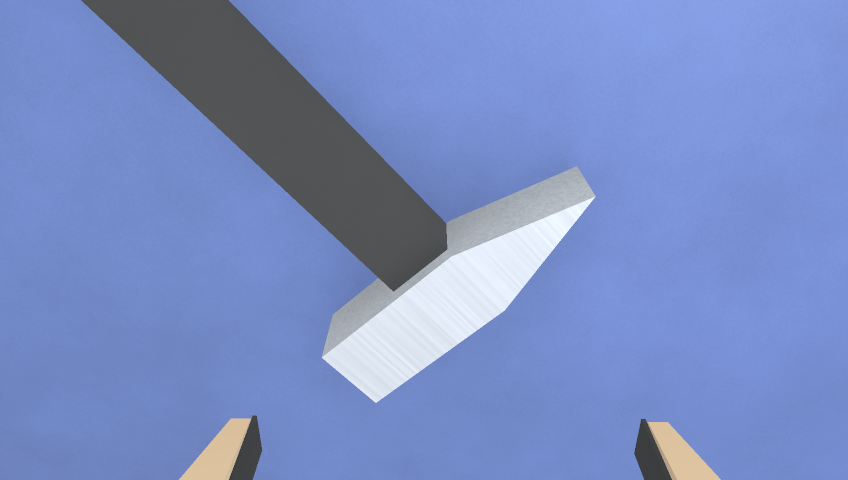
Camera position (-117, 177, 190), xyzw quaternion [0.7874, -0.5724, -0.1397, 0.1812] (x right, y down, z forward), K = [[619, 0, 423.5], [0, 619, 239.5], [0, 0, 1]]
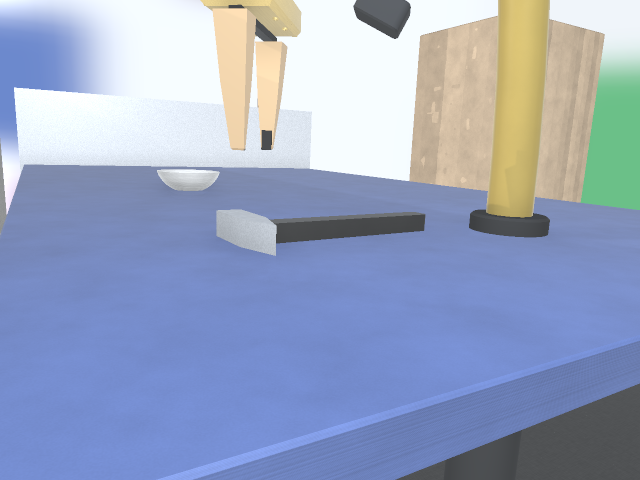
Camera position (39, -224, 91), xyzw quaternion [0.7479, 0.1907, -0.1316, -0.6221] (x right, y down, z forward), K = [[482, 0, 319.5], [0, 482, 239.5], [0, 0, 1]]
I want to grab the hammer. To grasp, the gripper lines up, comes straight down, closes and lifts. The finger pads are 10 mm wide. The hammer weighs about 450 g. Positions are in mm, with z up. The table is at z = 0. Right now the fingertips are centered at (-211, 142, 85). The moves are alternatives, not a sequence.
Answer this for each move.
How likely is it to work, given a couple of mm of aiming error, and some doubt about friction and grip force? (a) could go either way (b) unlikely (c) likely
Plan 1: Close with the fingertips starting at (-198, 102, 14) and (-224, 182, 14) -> a
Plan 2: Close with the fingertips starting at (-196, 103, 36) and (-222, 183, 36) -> b
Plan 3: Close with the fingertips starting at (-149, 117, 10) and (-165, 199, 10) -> b
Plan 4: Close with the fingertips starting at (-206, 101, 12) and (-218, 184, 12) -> c
